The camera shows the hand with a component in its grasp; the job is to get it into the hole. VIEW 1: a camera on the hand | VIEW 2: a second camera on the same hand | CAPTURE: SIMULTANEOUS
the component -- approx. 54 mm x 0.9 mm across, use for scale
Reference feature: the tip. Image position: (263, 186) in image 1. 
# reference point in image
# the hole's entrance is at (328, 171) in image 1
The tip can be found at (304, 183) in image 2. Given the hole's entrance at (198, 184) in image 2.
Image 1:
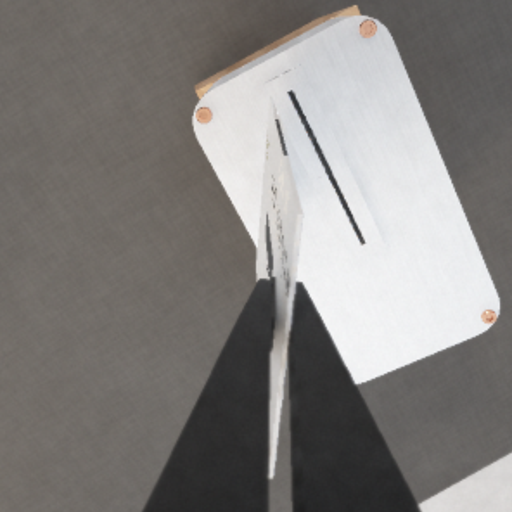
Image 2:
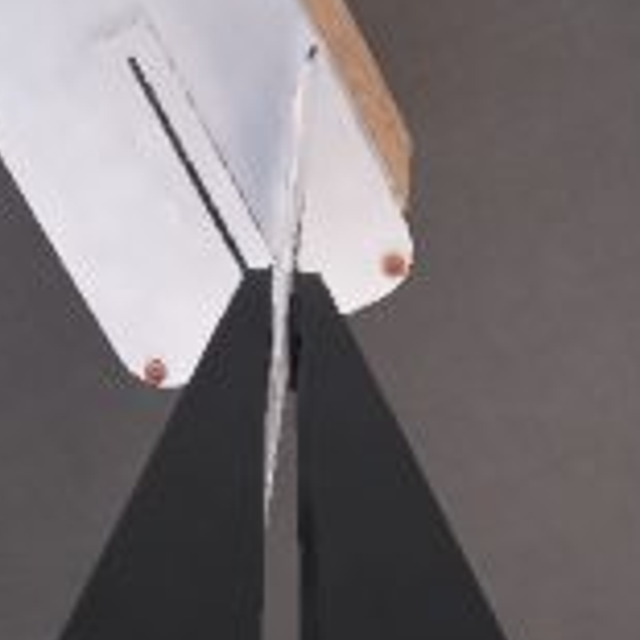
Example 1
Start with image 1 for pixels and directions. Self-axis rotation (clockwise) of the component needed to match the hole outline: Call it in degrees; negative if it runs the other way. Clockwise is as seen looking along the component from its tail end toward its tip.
-31
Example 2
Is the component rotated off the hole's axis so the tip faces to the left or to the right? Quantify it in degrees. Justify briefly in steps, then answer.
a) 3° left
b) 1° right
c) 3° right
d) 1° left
Tip at (263, 186)
50 mm back along its center line: (272, 263)
If it were straight, that would be at (262, 246)
The difference has a component of 10.5 px to the right
At about 4.49 px/mm, that's 10.5 / 4.49 = 2.3 mm
Its tail end leans asin(2.3 / 50) = 3° that way, so its tip points to the left
Answer: a
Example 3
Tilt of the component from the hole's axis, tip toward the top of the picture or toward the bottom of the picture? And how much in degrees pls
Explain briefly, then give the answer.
Tip at (263, 186)
50 mm back along its center line: (272, 263)
If it were straight, that would be at (262, 246)
The difference has a component of 17.3 px toward the bottom of the picture
At about 4.17 px/mm, that's 17.3 / 4.17 = 4.1 mm
Its tail end leans asin(4.1 / 50) = 5° that way, so its tip points toward the top of the picture
Answer: 5° up
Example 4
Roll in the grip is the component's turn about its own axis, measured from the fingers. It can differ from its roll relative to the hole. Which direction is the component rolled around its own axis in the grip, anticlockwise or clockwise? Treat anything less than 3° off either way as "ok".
ok
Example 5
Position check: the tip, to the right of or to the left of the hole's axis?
Left
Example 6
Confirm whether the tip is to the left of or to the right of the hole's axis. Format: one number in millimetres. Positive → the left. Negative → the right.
20.2
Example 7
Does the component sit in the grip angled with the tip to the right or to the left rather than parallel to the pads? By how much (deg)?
4° left
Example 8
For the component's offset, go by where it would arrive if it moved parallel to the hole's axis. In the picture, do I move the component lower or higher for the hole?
Move it higher in the picture.
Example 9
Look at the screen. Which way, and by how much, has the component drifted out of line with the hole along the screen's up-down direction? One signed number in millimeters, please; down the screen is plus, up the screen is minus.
+2.8 mm
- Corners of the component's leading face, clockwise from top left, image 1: (269, 101), (272, 101), (259, 262), (256, 262)
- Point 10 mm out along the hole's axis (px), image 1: (332, 179)
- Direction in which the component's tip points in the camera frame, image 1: [-0.03, -0.43, 0.90]
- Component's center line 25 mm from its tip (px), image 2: (299, 215)
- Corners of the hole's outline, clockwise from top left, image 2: (128, 64), (135, 60), (264, 297), (257, 300)
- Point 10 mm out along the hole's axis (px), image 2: (193, 199)
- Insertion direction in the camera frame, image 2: [0.04, -0.31, 0.95]
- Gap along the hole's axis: 7.8 mm
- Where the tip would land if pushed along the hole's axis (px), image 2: (304, 171)
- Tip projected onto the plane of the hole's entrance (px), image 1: (263, 180)
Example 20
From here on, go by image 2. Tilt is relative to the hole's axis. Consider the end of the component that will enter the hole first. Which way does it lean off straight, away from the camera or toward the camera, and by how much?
Away from the camera, 4°
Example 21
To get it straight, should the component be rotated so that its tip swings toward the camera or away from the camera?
Toward the camera
